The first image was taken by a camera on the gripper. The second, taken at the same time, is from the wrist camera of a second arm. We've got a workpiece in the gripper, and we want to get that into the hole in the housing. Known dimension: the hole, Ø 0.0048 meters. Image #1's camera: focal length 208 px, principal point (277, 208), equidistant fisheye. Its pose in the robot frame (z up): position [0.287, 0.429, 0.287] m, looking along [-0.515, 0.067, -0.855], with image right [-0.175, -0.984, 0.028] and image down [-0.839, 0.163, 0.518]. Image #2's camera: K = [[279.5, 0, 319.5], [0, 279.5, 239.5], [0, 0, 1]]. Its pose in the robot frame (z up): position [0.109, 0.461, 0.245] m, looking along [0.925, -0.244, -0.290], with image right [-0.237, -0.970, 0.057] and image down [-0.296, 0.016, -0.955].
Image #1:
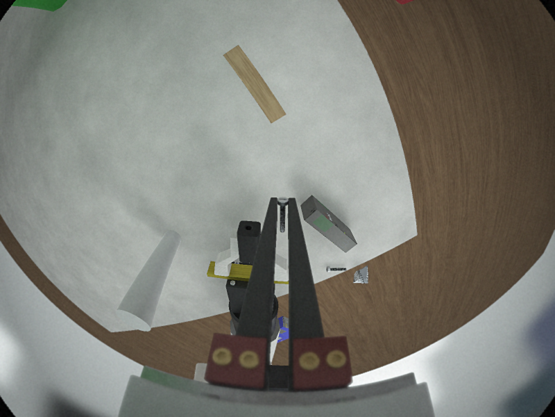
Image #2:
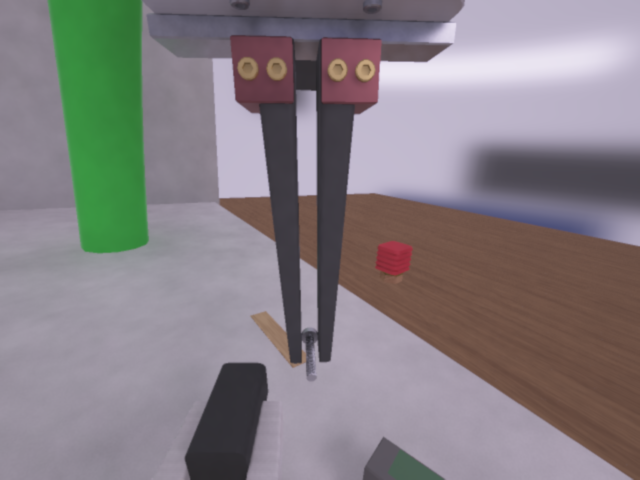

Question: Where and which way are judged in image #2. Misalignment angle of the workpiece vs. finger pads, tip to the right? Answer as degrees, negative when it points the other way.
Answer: 0

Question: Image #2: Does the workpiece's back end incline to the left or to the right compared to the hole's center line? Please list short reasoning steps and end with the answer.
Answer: Tip at (311, 377)
20 mm back along its center line: (309, 343)
If it were straight, that would be at (312, 340)
The difference has a component of 2.2 px to the left
At about 2.22 px/mm, that's 2.2 / 2.22 = 1.0 mm
Its back end leans asin(1.0 / 20) = 3° that way, so its tip points to the right
=> left

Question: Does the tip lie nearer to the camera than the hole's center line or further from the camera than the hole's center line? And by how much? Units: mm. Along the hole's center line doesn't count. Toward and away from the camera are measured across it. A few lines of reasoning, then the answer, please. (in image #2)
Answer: Image #2: tip at (311, 377), hole at (244, 382)
Image #1: tip at (282, 231), hole at (248, 227)
Let g be the gap along the axis, d the offset away from image #2's camera, and s the offset to the right in image #2
s ≈ 24.8 mm
In image #2 it looks 6.4 mm out along the axis: 0.77 g - 0.64 d + 0.08 s = 6.4
In image #1 it looks -3.8 mm out along the axis: 0.75 g + 0.66 d + 0.01 s = -3.8
Solving: g = 0.3 mm, d = -6.5 mm
=> nearer, 6.5 mm

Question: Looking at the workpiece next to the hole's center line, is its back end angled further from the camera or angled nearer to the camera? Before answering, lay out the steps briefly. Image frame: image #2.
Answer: Tip at (311, 377)
20 mm back along its center line: (309, 343)
If it were straight, that would be at (312, 340)
The difference has a component of 3.0 px further from the camera
At about 1.78 px/mm, that's 3.0 / 1.78 = 1.7 mm
Its back end leans asin(1.7 / 20) = 5° that way, so its tip points nearer to the camera
=> further
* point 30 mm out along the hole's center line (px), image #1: (247, 193)
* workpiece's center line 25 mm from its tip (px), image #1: (282, 202)
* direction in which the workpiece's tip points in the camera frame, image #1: [0.00, 0.85, 0.53]
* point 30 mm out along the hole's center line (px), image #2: (260, 329)
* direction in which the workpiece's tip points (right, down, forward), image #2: [0.06, 0.30, -0.95]
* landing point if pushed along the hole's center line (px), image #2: (311, 378)
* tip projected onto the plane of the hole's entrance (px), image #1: (282, 231)

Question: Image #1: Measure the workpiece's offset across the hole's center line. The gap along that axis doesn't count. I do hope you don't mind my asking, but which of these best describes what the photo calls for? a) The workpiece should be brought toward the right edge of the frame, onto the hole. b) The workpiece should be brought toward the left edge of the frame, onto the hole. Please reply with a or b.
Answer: b

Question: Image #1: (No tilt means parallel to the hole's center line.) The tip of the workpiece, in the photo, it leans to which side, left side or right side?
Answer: right

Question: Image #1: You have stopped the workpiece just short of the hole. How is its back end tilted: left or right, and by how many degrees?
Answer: Left, 3°
